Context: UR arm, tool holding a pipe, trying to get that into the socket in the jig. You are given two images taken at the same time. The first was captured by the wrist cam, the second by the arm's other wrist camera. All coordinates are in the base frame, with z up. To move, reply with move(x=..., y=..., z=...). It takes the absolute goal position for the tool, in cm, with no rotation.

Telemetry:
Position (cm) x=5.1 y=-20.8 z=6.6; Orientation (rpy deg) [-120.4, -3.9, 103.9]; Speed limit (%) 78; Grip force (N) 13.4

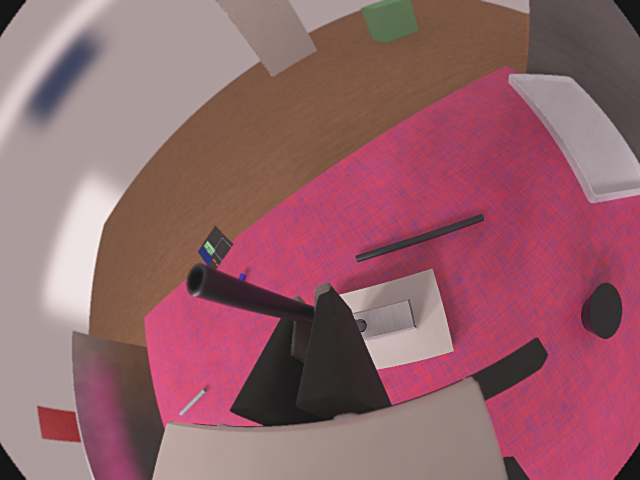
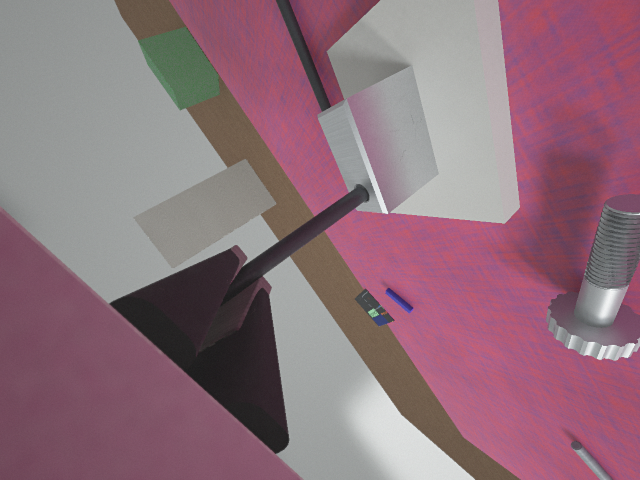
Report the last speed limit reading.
78%
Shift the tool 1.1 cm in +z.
move(x=5.1, y=-20.8, z=7.7)
